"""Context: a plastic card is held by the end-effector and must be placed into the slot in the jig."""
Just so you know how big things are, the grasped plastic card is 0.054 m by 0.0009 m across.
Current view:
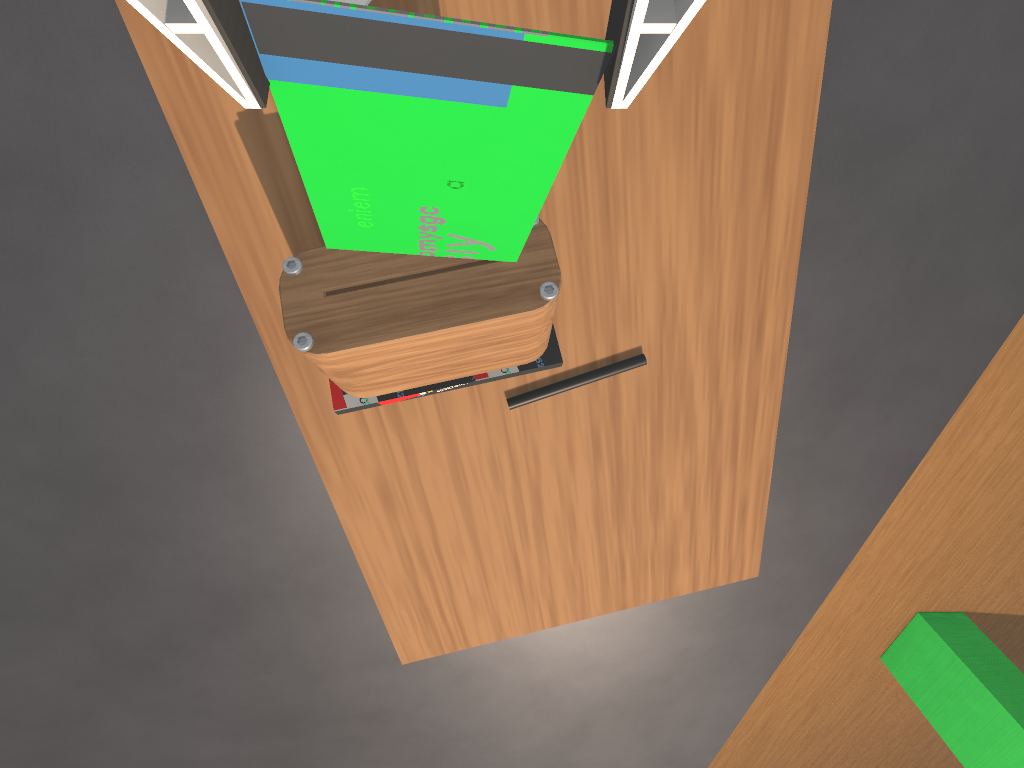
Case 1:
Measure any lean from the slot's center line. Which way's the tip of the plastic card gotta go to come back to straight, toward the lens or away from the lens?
Toward

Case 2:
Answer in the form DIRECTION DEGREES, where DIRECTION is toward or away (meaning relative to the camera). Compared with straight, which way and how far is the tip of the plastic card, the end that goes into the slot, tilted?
away 7.2

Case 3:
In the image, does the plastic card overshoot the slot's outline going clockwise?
Yes.

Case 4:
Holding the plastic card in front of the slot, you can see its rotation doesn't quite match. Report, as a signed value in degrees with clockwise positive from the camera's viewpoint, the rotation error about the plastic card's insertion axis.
+12.8 degrees

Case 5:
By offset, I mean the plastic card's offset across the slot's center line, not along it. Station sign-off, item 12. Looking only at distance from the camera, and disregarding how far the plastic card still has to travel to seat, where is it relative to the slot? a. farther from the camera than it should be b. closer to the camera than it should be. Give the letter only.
b

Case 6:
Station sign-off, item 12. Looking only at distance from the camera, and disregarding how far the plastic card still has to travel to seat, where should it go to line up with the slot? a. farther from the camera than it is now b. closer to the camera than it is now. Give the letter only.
a

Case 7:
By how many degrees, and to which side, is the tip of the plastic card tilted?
7.2° to the left

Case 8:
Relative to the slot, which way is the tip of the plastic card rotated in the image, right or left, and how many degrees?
Left, 7.2 degrees

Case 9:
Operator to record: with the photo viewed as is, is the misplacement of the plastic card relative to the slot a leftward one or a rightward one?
Rightward

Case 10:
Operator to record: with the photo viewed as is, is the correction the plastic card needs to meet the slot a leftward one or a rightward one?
Leftward

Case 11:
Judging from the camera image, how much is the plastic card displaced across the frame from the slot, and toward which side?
5.4 mm toward the right
